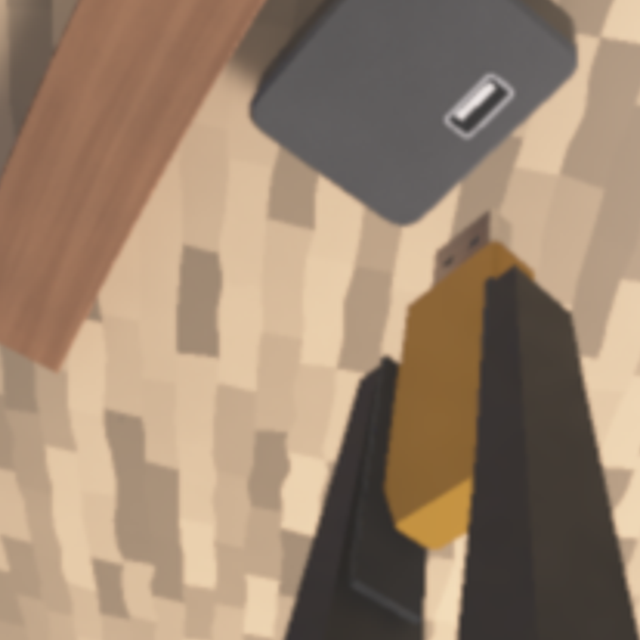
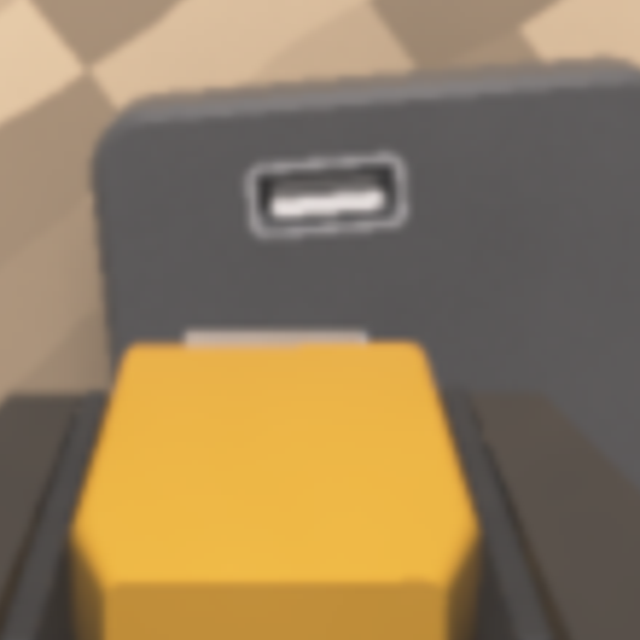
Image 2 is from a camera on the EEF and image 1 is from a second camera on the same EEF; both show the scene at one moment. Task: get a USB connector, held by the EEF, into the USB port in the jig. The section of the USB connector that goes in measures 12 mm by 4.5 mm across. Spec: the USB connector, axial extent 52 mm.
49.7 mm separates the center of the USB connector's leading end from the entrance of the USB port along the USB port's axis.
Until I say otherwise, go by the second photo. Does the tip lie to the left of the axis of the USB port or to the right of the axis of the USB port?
Left
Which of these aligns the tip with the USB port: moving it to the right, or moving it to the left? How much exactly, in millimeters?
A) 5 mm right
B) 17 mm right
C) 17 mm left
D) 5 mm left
A
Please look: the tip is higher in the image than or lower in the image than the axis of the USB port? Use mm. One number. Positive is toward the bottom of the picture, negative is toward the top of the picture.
3
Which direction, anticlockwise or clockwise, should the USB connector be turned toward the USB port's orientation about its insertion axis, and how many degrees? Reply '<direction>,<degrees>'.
anticlockwise,4.7
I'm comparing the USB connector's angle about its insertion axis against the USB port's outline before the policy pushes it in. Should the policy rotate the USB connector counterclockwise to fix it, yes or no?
Yes.
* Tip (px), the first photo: (473, 238)
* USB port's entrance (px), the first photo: (478, 106)
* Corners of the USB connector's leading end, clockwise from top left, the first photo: (434, 251), (492, 206), (513, 224), (455, 268)
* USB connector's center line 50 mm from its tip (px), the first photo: (457, 499)
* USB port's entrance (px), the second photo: (326, 196)
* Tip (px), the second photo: (274, 364)
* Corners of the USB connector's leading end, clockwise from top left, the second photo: (184, 331), (365, 330), (364, 396), (185, 397)
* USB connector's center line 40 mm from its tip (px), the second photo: (275, 561)
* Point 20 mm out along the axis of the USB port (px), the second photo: (333, 235)
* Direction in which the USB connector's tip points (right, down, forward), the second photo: [-0.01, -0.20, 0.98]
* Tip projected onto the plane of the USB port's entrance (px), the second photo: (274, 231)
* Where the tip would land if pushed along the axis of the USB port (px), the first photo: (485, 80)
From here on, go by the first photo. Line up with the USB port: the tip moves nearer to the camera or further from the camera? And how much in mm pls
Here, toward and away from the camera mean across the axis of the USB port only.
Further, 6 mm
